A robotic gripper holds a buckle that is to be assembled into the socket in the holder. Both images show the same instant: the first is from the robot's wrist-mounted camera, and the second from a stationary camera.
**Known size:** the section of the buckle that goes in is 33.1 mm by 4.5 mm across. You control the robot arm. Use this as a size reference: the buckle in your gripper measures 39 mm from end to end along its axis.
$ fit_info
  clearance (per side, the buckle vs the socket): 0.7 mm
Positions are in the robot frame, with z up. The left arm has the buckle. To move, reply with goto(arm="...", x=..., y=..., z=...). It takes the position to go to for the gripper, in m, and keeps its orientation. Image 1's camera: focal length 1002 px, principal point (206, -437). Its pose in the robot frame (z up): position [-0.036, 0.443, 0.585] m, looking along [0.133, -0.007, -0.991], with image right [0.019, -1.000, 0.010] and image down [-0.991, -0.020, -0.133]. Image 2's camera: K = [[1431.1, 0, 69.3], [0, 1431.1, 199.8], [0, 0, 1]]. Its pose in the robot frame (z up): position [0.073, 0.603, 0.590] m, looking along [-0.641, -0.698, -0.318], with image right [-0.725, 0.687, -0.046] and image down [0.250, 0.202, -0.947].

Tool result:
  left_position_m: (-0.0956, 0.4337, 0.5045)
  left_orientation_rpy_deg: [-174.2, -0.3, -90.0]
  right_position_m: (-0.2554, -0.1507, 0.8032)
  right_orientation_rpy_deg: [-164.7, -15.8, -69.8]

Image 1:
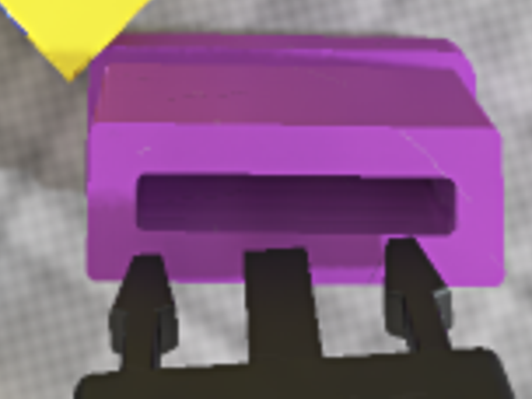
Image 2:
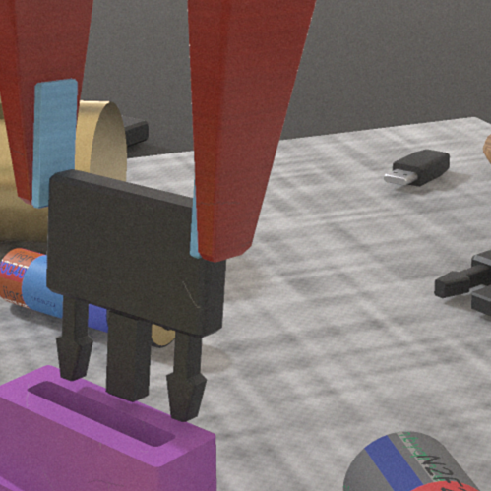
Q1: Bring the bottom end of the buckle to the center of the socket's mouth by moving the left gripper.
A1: goto(arm="left", x=-0.0904, y=0.4314, z=0.5024)
